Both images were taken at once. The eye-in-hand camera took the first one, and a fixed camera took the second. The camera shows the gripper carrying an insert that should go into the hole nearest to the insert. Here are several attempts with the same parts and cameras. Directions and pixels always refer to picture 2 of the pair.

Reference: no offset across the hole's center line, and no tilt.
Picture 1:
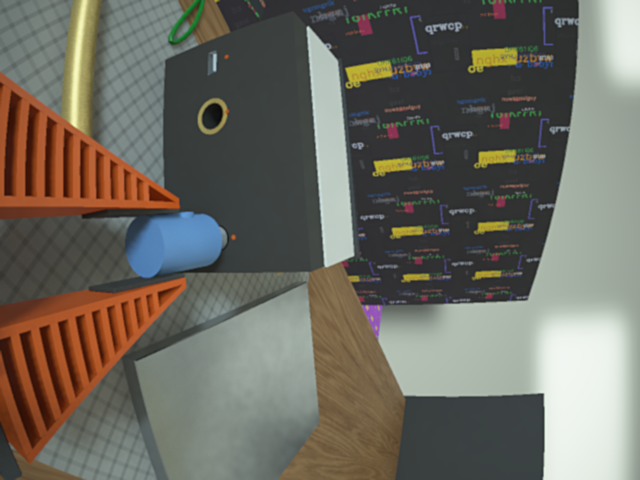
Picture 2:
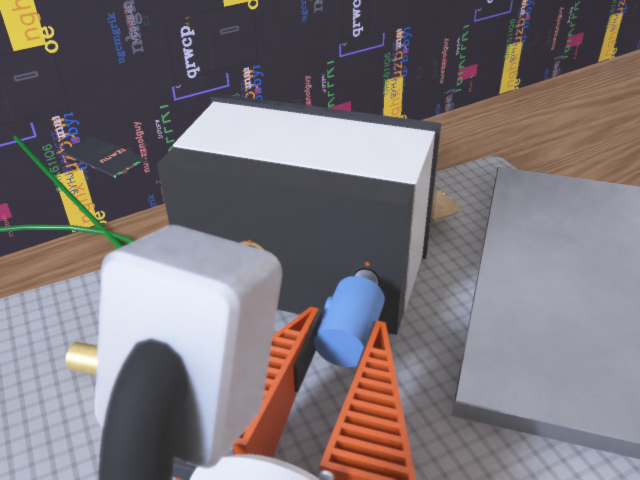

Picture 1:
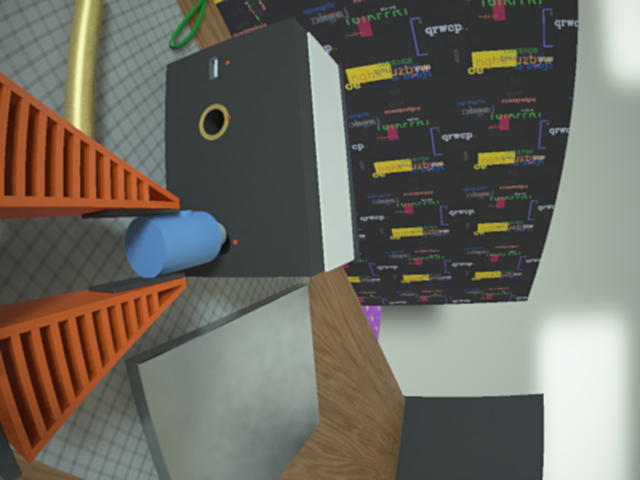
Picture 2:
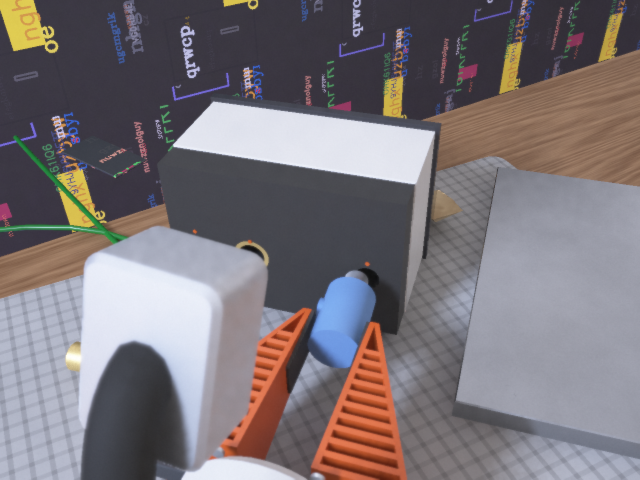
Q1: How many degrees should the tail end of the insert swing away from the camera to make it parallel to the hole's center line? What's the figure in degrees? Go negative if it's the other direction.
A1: 1.5

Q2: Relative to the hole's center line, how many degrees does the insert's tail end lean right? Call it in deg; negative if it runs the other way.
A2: 2.5
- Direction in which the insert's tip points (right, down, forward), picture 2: [0.25, -0.61, 0.75]
